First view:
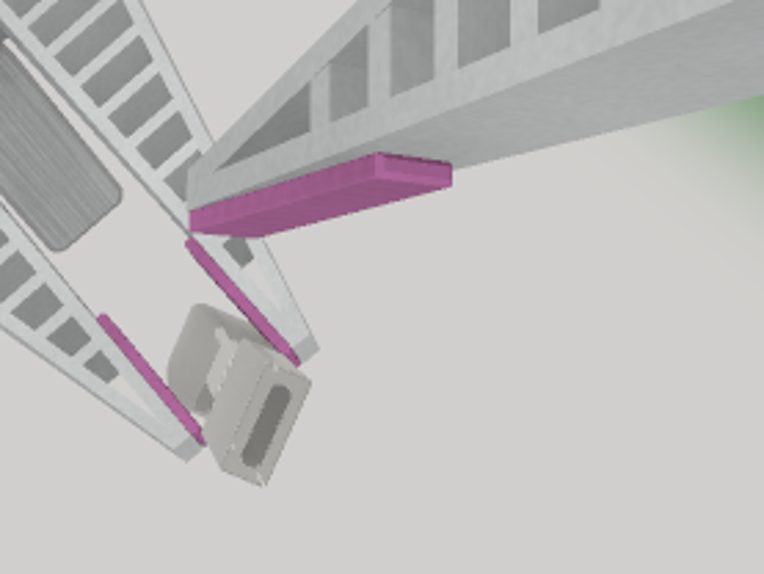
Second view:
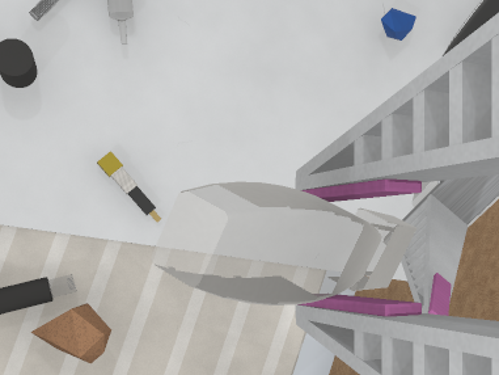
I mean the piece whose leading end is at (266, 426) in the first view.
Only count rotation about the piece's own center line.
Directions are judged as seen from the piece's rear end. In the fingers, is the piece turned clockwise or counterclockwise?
Clockwise
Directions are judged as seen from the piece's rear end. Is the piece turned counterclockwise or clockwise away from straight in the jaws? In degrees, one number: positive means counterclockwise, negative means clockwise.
-27
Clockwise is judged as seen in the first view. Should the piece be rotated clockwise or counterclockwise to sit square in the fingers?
Clockwise
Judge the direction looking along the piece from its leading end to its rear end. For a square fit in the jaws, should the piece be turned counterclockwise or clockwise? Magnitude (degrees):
Clockwise, 27°
